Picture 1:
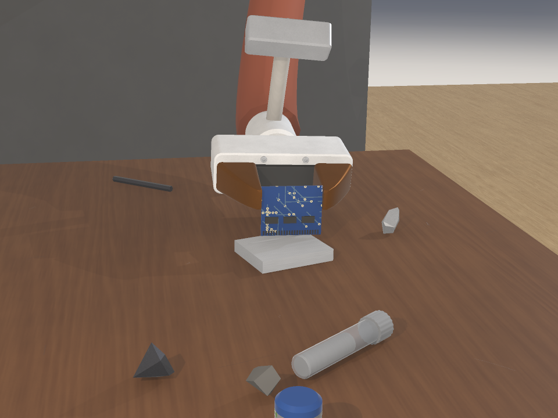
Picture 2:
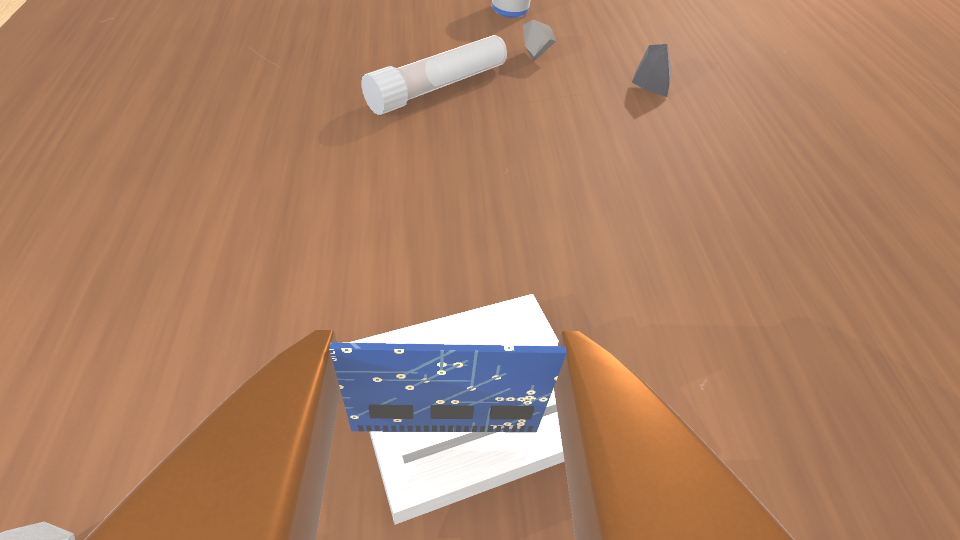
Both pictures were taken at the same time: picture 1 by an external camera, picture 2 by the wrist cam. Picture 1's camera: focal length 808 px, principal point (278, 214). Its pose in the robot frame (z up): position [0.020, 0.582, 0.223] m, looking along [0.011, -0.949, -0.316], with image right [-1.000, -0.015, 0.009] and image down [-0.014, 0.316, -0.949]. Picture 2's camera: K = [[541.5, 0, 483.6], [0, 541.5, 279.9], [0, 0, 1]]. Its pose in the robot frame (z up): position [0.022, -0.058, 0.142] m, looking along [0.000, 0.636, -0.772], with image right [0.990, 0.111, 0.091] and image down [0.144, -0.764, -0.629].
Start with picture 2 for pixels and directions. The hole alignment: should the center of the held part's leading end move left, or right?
Right
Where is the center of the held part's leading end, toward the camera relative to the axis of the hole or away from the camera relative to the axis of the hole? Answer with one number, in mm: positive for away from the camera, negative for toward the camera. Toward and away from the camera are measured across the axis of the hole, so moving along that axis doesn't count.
-3.1
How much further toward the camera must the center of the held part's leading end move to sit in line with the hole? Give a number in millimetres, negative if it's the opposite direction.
-3.1
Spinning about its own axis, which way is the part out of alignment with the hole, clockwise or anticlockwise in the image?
It's out clockwise.
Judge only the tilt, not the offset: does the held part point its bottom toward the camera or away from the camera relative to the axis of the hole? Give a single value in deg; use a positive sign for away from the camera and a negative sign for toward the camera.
0
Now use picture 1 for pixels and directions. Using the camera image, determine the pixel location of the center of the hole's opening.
(275, 239)
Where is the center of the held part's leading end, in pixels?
(290, 234)
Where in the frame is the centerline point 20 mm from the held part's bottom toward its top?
(291, 210)
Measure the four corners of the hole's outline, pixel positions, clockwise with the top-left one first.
(247, 243), (301, 234), (303, 235), (248, 244)
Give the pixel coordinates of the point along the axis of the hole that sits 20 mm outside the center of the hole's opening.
(275, 214)
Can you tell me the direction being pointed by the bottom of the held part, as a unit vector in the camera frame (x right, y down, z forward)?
[-0.02, 0.95, 0.31]
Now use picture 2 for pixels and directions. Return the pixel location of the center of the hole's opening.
(491, 430)
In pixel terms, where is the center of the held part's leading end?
(445, 429)
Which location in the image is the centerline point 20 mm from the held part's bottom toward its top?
(447, 392)
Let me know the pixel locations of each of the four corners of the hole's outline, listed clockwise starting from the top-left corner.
(402, 455), (569, 399), (572, 406), (404, 463)
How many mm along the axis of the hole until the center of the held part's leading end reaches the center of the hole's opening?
2.6 mm
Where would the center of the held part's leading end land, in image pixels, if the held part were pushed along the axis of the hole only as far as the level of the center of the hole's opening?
(445, 433)
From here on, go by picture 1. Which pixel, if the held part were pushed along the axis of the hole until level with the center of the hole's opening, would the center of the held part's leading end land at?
(290, 238)
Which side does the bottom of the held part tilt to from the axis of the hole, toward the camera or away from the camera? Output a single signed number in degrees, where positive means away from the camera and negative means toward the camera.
0
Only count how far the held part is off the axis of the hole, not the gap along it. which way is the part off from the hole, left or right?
right
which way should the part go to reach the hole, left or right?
left
